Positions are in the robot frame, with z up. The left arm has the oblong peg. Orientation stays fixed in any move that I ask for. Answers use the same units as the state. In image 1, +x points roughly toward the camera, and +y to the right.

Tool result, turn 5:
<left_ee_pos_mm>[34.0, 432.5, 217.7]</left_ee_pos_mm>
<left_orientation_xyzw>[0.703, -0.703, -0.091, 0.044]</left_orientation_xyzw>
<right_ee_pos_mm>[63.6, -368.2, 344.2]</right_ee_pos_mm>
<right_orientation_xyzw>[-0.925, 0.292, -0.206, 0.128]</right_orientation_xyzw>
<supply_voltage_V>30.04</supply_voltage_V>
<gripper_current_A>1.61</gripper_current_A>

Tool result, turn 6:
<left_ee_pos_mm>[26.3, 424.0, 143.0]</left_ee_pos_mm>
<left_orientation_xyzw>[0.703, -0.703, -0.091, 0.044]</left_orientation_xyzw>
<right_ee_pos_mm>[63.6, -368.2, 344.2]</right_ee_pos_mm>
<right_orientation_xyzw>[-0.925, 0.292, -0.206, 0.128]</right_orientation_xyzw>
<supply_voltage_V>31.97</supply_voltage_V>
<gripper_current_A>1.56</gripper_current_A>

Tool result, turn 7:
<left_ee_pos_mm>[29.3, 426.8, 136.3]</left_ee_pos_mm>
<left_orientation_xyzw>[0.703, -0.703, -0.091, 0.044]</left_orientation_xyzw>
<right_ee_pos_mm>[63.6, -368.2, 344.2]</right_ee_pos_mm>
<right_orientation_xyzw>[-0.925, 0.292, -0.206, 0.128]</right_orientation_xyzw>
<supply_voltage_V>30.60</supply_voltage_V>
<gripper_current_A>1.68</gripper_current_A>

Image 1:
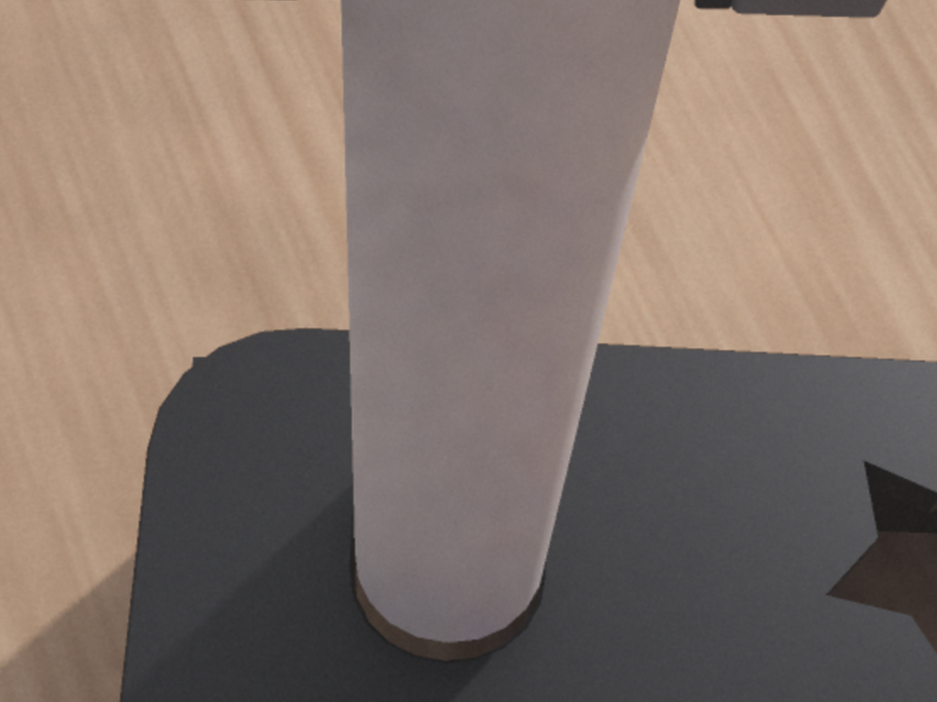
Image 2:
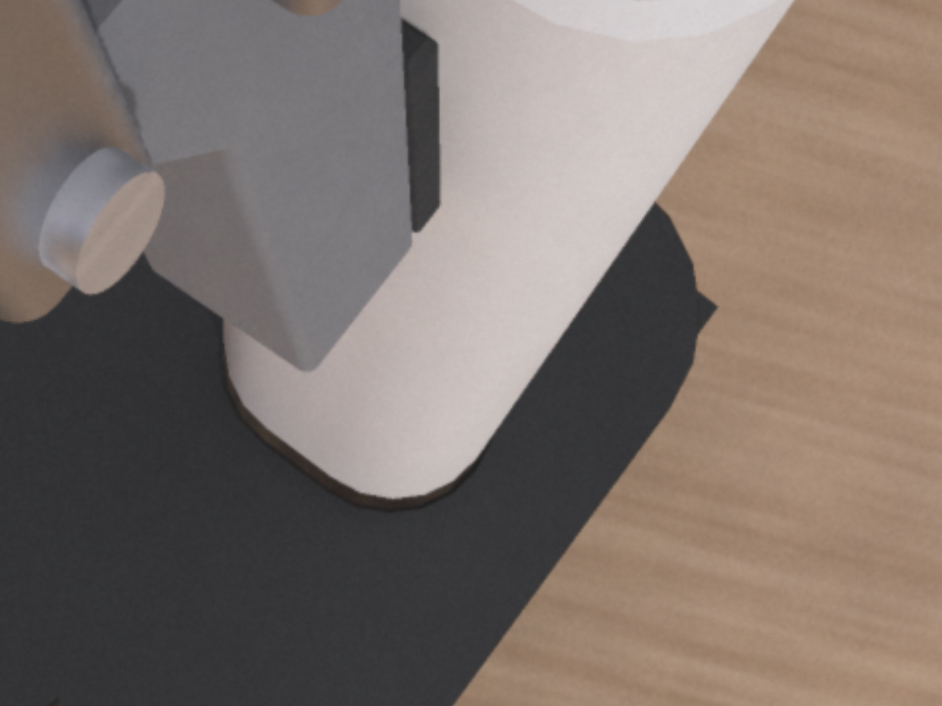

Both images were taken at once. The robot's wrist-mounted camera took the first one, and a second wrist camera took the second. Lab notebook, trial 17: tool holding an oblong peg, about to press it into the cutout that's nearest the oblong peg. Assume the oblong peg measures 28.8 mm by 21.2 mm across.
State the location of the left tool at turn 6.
[26.3, 424.0, 143.0]
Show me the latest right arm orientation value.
[-0.925, 0.292, -0.206, 0.128]
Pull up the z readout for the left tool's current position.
136.3
